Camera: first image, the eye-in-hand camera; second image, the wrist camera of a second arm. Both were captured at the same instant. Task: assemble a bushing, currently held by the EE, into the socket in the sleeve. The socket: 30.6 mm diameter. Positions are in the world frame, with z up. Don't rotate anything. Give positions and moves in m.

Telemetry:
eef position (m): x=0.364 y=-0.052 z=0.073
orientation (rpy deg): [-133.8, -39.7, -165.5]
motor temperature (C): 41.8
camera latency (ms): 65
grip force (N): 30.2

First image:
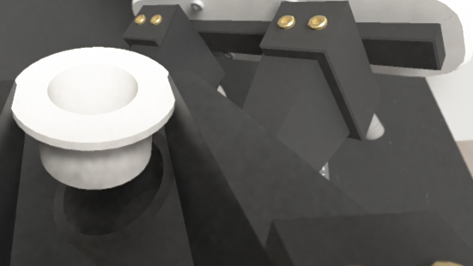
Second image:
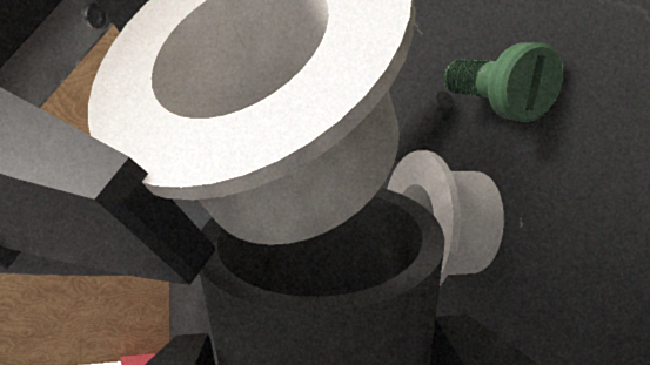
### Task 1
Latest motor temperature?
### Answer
41.8 C
